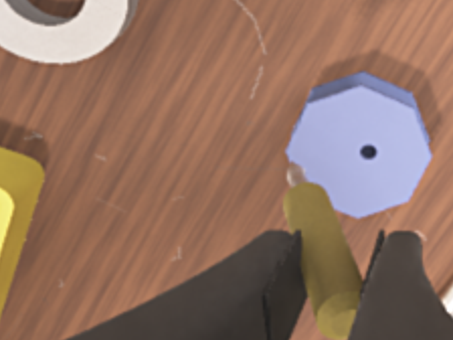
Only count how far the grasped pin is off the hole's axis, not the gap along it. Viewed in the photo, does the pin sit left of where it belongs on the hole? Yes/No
Yes

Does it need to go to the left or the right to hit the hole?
right

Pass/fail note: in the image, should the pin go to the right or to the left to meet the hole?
To the right

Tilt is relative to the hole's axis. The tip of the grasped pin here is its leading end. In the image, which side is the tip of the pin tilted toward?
Left

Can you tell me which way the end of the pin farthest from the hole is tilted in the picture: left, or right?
Right

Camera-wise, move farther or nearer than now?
Farther
